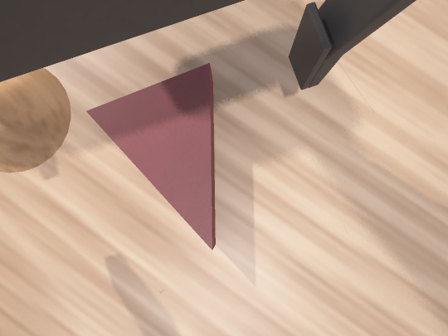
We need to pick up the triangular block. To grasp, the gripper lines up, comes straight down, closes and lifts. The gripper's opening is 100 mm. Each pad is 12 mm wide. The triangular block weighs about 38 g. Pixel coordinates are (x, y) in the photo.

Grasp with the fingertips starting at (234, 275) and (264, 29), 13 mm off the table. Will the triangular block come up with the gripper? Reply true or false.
false
